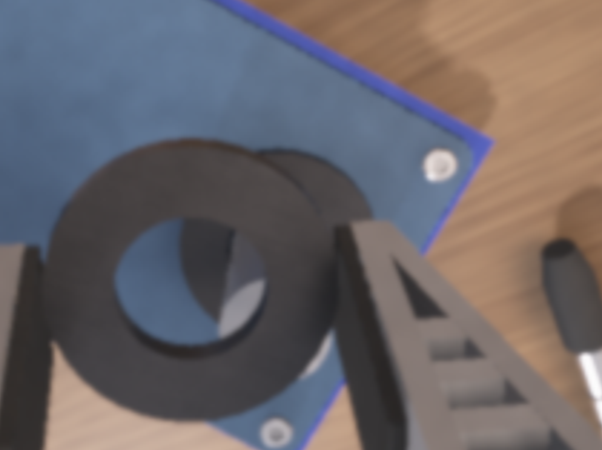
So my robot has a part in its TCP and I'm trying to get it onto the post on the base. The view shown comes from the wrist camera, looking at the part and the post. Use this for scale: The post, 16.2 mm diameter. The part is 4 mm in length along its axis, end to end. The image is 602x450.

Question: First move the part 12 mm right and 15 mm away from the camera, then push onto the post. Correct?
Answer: Not yet. Tilt the part's tail end 6.5 deg left and 3.5 deg toward the camera, pivoting on its leading end. Then make that move, and push it straight on.

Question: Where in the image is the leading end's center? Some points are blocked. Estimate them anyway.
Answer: [190, 276]

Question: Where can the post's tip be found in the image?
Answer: [275, 332]

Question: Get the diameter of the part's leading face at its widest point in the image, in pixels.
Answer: 289

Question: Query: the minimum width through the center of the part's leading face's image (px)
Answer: 267

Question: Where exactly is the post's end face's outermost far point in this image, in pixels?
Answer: [267, 383]

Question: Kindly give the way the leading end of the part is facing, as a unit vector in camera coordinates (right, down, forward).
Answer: [-0.04, -0.30, 0.95]

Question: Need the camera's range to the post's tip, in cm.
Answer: 18.0 cm

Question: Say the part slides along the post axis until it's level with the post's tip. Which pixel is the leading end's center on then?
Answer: [204, 221]
